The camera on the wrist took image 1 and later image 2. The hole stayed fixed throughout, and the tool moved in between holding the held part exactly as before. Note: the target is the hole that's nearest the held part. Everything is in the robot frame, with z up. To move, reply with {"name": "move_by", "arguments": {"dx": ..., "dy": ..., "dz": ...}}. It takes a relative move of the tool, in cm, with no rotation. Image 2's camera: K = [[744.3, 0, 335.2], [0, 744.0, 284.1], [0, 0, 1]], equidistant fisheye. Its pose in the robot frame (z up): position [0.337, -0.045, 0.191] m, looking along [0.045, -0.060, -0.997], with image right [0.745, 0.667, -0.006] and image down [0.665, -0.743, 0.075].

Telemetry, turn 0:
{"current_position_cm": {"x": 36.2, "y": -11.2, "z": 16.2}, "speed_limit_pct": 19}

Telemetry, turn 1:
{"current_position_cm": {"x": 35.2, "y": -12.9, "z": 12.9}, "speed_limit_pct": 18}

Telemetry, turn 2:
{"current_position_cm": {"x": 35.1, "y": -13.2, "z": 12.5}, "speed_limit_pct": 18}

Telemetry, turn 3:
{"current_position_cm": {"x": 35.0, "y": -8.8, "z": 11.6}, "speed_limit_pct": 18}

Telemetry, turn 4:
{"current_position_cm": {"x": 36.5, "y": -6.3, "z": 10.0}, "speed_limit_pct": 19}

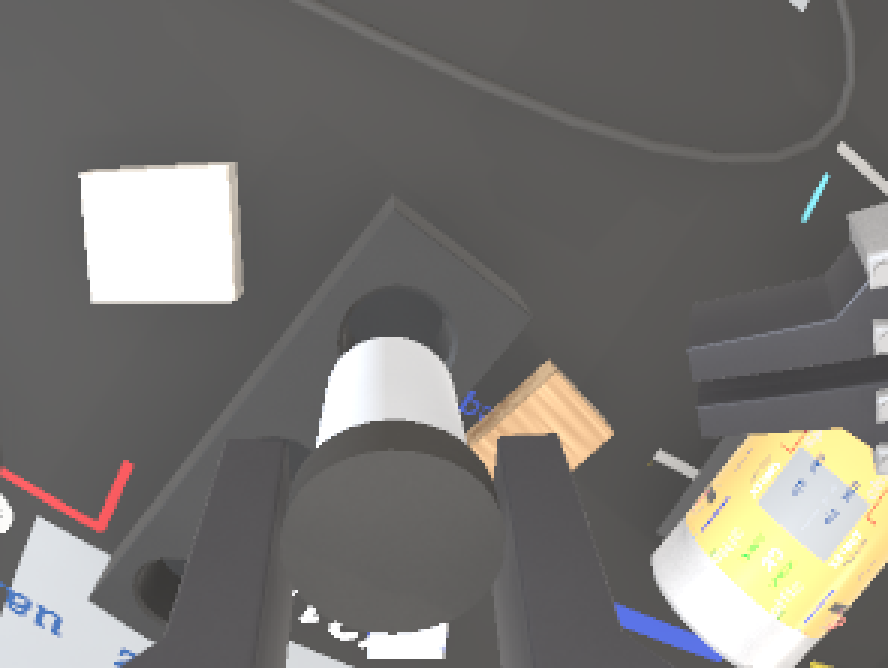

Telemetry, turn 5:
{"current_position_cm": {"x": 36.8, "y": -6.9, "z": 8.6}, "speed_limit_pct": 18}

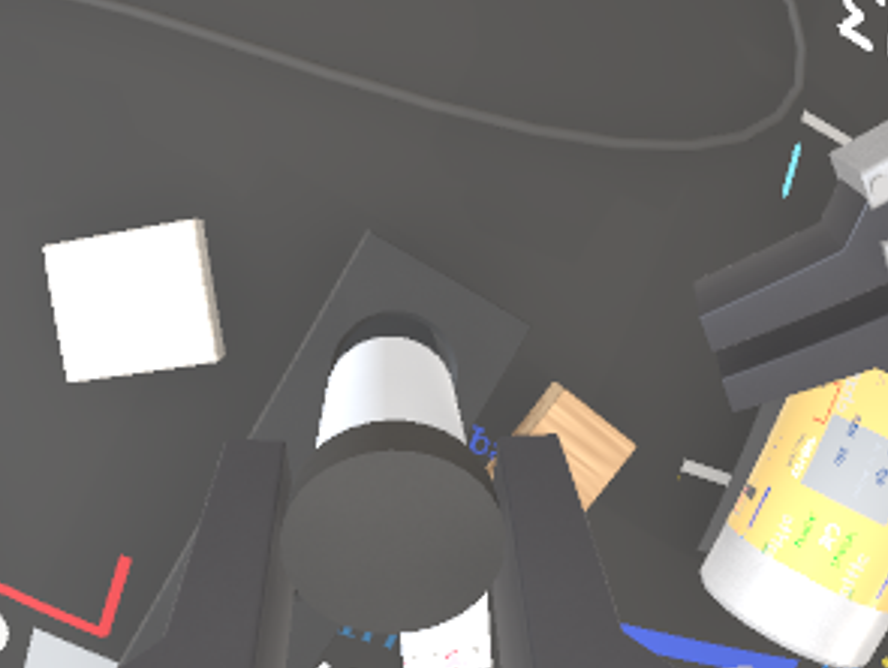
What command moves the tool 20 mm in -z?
{"name": "move_by", "arguments": {"dx": 0.0, "dy": 0.0, "dz": -2.0}}

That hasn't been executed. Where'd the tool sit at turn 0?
{"x": 36.2, "y": -11.2, "z": 16.2}
